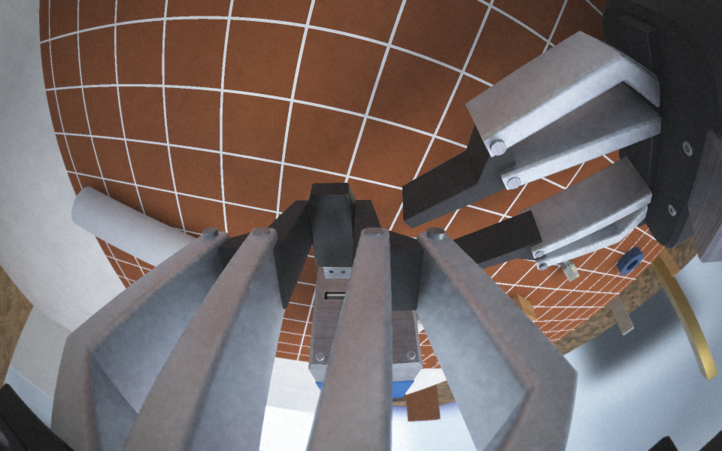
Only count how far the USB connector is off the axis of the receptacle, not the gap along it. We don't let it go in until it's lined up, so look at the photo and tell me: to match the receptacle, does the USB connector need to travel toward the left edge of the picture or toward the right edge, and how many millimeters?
Toward the left edge, 2 mm
